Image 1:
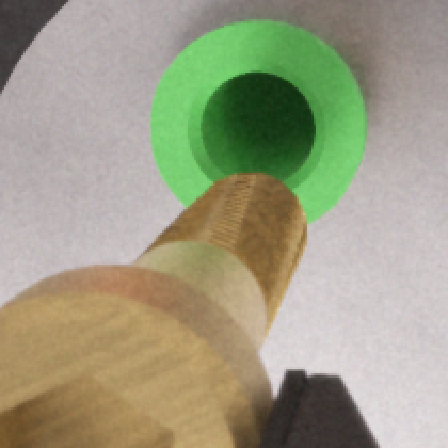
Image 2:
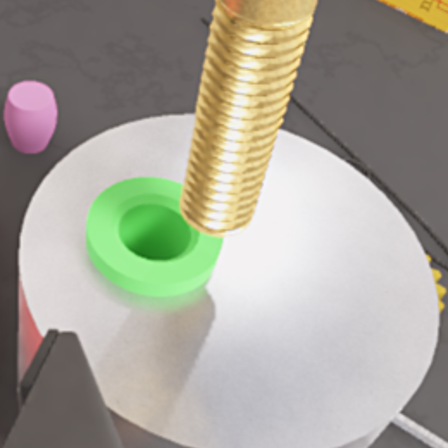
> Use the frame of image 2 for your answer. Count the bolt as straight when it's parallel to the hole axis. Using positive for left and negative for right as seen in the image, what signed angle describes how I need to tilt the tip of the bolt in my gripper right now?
3°
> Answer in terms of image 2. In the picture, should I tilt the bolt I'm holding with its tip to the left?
Yes
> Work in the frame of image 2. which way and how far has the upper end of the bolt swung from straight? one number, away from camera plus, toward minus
+2°
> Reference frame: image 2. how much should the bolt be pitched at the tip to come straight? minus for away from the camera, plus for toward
-2°
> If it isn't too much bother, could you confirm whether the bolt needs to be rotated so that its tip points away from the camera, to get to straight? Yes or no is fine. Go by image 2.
Yes
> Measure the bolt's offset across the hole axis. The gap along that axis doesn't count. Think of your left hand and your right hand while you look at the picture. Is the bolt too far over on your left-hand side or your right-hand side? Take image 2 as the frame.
It's too far over on the right-hand side.
